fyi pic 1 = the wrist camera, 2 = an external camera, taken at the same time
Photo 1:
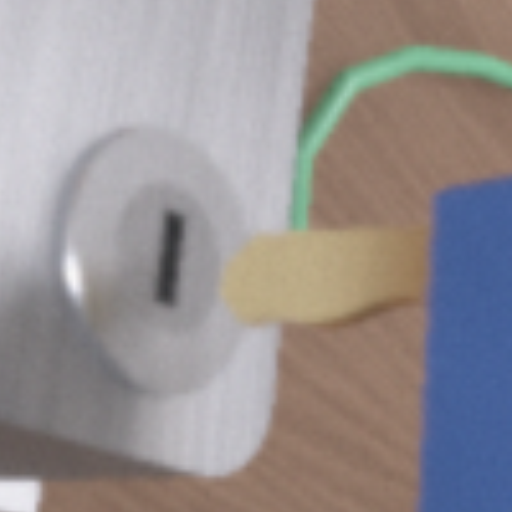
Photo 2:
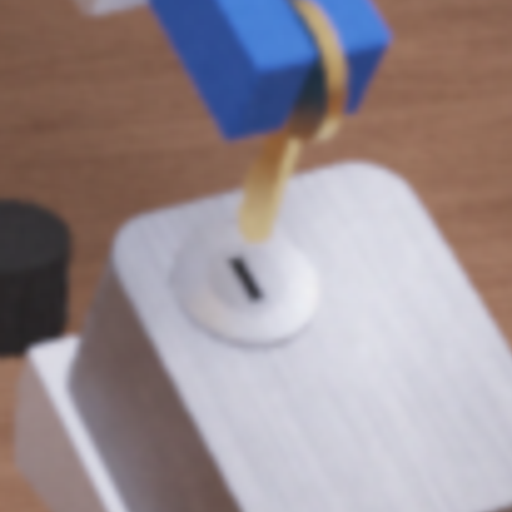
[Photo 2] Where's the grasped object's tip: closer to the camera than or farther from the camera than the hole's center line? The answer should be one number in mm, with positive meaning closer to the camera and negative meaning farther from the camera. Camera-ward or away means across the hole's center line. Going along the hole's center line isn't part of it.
-2.4
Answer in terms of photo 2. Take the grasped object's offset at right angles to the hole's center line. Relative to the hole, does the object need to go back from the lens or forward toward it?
Forward toward the lens, 2.4 mm.
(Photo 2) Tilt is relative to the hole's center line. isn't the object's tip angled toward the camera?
yes
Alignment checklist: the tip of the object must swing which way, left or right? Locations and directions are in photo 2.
left
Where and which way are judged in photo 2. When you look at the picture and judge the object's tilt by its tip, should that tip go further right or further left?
The tip should go further left.
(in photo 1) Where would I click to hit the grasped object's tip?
(230, 283)
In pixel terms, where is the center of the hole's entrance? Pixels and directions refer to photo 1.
(169, 258)
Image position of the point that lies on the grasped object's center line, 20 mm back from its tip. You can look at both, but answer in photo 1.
(408, 282)
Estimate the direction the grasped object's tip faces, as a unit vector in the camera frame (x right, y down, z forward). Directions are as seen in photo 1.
[-0.90, 0.02, 0.44]
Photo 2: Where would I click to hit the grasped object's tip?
(248, 236)
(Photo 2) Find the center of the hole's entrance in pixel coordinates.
(246, 279)
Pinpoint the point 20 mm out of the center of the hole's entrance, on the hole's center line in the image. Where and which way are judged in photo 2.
(277, 212)
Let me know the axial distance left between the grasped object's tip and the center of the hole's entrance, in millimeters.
8.2 mm
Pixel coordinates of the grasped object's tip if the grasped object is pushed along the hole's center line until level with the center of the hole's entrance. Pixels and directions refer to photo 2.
(236, 263)
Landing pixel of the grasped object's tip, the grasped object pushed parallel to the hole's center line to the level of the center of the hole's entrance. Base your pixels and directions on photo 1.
(166, 294)
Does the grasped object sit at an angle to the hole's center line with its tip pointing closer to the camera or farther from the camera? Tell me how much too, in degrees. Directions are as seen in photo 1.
Farther, 2°
